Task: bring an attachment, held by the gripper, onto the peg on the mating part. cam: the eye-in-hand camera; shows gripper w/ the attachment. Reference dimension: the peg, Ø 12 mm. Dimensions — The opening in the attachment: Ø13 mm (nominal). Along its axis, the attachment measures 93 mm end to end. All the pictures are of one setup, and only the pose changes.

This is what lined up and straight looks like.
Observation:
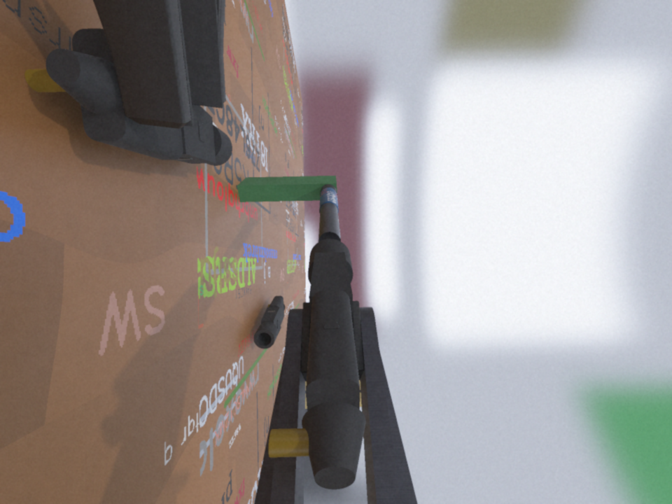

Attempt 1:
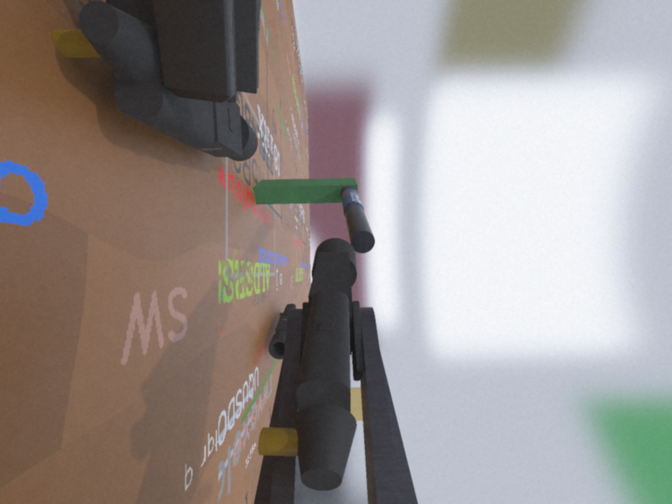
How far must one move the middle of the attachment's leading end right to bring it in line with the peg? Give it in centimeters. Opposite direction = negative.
1.4
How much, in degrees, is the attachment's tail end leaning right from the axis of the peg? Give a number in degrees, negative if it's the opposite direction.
-4
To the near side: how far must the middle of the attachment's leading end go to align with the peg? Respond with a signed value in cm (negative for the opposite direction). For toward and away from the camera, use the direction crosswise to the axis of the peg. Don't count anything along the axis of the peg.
0.2
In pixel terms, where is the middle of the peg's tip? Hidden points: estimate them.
[362, 242]

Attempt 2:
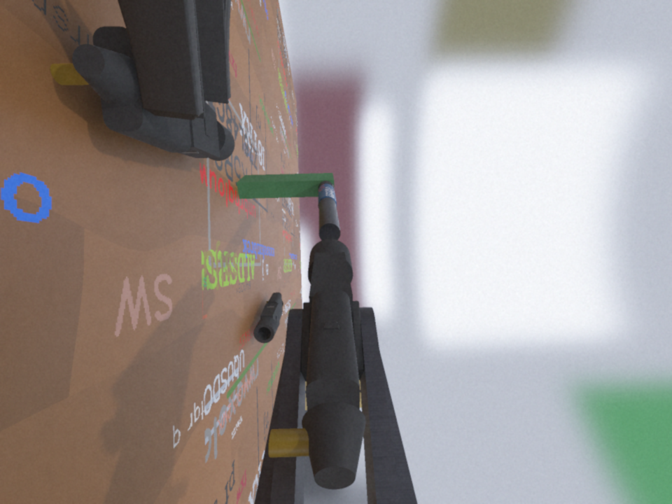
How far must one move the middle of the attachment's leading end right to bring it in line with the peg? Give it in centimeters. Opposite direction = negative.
0.1
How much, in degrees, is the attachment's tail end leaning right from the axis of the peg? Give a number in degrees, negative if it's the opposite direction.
-1
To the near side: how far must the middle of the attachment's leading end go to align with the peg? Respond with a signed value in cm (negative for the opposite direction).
0.2
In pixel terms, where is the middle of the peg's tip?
[329, 233]
